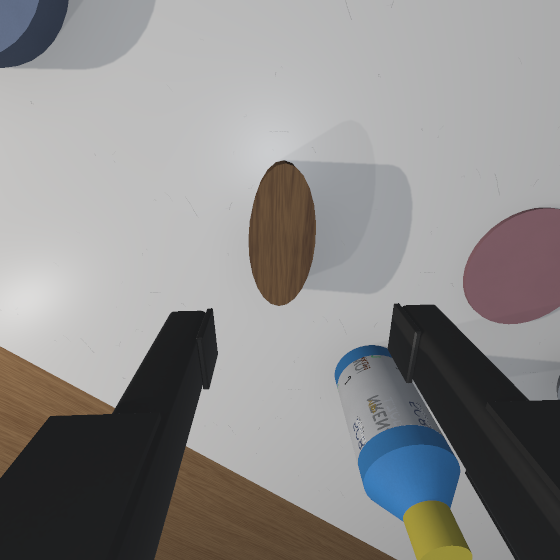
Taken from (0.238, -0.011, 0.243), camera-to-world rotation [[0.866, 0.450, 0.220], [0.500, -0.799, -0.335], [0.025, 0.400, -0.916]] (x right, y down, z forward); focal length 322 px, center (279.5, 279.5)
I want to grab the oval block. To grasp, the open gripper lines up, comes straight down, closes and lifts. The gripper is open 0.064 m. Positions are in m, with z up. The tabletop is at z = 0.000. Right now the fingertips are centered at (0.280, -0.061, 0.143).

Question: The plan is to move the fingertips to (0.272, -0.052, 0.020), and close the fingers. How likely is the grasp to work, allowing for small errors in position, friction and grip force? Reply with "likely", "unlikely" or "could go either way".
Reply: likely

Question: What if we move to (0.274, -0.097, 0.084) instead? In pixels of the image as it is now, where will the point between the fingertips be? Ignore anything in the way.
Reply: (251, 317)

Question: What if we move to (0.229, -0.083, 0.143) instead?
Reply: (148, 317)

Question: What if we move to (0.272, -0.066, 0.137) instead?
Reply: (279, 322)

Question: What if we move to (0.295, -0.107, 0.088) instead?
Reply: (275, 348)
